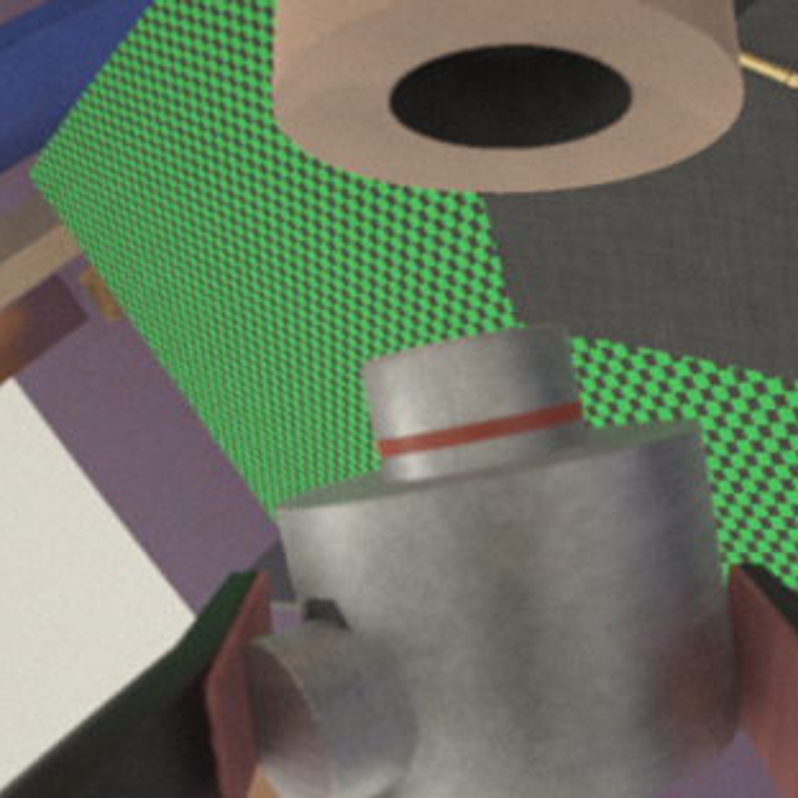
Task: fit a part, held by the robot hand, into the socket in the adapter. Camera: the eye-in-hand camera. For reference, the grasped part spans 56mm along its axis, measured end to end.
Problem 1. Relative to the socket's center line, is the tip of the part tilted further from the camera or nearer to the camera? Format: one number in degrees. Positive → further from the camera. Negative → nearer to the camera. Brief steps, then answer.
If it were straight, the part would be seen about 77° from end-on
It's seen about 87° from end-on
Its back end leans 87 - 77 = 10° further from the camera, so its tip points nearer to the camera
Final answer: -10
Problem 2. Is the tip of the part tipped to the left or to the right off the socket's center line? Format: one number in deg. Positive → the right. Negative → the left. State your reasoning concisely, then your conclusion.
Tip at (462, 342)
50 mm back along its center line: (532, 695)
If it were straight, that would be at (469, 717)
The difference has a component of 63.1 px to the right
At about 7.27 px/mm, that's 63.1 / 7.27 = 8.7 mm
Its back end leans asin(8.7 / 50) = 10° that way, so its tip points to the left
Final answer: -10
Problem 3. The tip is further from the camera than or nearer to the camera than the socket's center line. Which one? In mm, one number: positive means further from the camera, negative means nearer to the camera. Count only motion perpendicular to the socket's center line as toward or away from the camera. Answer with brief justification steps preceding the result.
Tip at (462, 342), socket at (510, 102)
Gap along the axis ≈ 31.5 mm
Pushed straight in, it lands at (457, 129)
Its miss has a component of 25.8 px further from the camera
Scale that way ≈ 3.11 px/mm
Offset = 25.8 / 3.11 = 8.3 mm
Final answer: 8.3
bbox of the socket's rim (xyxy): [388, 43, 632, 150]
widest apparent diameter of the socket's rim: 244 px
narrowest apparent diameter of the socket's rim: 106 px
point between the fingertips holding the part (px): (501, 629)
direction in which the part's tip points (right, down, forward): [-0.20, -0.95, -0.25]
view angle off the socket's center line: 63°
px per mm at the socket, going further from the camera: 3.3
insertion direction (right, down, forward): [-0.02, -1.00, -0.09]
